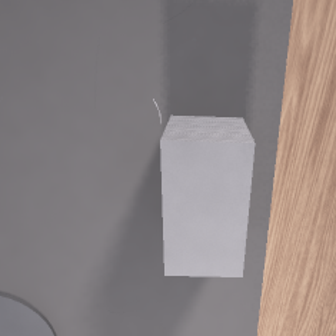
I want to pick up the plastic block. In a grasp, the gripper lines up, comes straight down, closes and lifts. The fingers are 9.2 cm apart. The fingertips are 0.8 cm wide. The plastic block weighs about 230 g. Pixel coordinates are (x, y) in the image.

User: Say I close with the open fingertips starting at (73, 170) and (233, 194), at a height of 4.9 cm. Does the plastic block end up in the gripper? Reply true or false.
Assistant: false
